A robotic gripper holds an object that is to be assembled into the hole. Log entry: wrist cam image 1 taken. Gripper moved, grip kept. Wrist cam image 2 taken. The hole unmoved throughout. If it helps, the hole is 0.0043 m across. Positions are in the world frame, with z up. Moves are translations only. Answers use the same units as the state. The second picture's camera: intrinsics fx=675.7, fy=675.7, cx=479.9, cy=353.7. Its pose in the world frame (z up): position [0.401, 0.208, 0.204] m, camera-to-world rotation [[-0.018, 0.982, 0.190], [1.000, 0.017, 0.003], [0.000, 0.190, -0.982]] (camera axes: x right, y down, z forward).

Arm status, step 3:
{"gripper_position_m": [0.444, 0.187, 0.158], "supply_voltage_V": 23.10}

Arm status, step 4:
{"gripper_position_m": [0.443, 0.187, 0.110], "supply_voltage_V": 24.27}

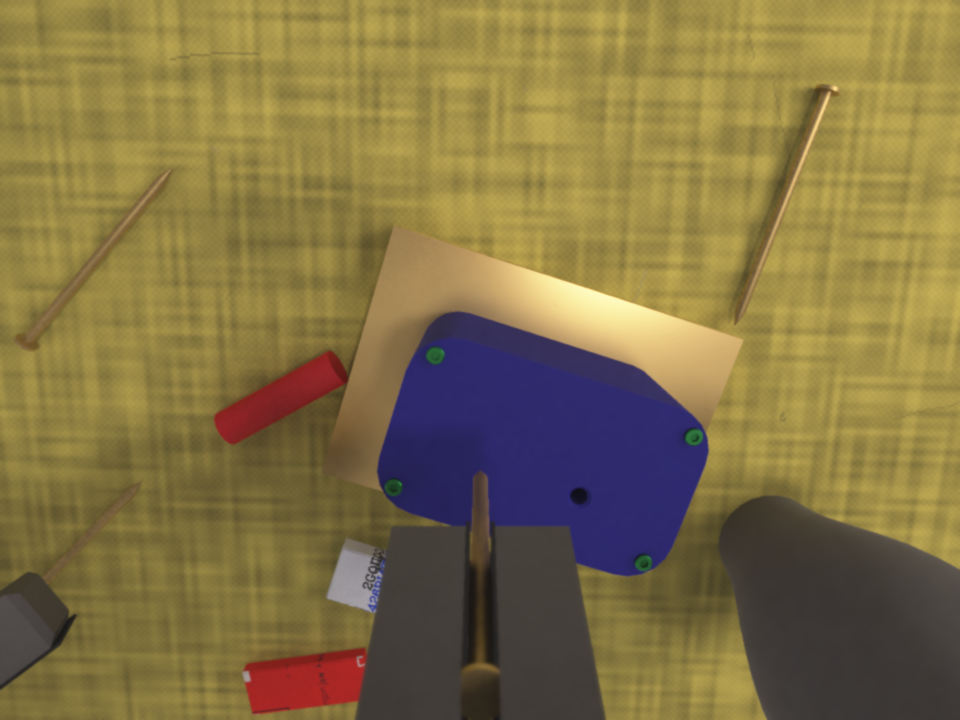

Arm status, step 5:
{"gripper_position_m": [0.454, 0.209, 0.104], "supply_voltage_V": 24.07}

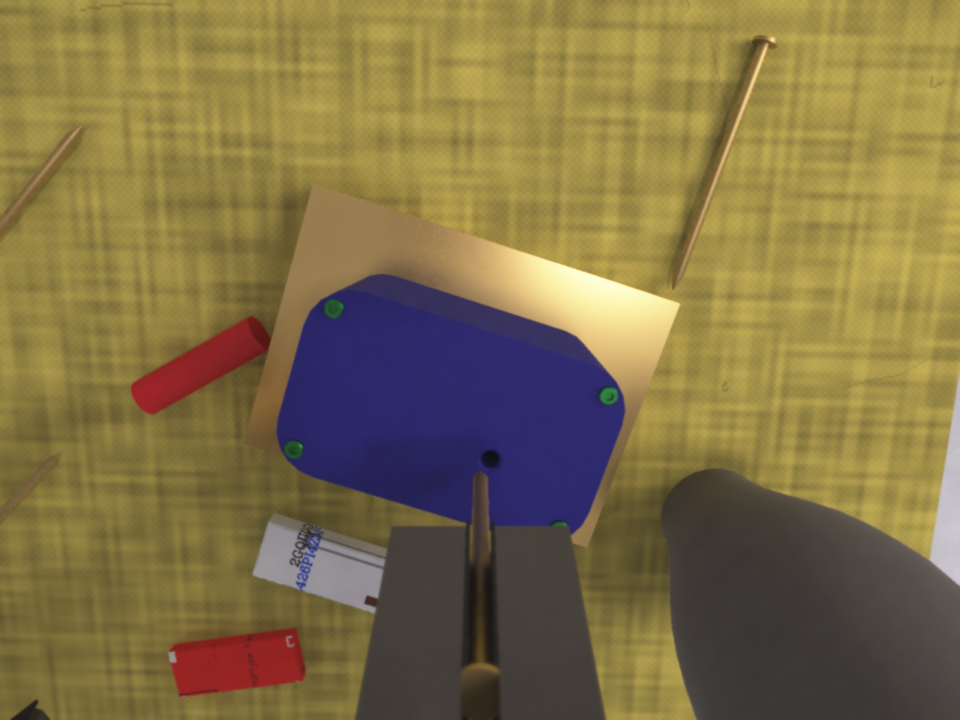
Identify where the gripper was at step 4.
[0.443, 0.187, 0.110]
